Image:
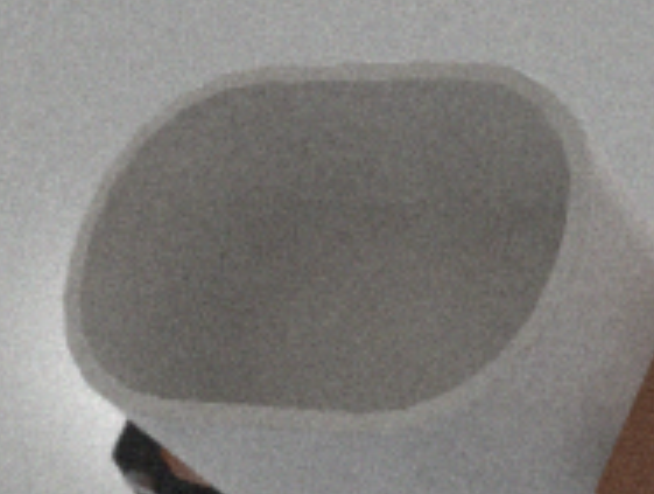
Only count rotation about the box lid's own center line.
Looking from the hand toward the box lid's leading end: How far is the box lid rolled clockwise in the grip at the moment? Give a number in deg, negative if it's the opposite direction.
+8.7

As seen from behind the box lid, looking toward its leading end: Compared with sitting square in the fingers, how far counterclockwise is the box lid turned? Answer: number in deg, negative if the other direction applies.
-8.7

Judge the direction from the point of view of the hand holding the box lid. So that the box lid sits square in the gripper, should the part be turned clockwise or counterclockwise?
Counterclockwise

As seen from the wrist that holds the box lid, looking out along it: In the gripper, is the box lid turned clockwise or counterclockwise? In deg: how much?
Clockwise, 8.7°
